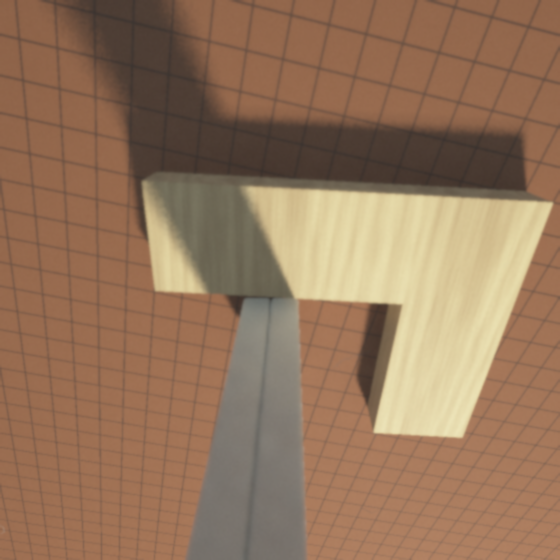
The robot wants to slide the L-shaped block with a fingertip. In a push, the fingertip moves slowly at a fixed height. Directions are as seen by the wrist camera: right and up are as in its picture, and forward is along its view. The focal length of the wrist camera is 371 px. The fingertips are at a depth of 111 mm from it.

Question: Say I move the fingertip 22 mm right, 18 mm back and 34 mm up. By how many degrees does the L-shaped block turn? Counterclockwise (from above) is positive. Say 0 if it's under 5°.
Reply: -40
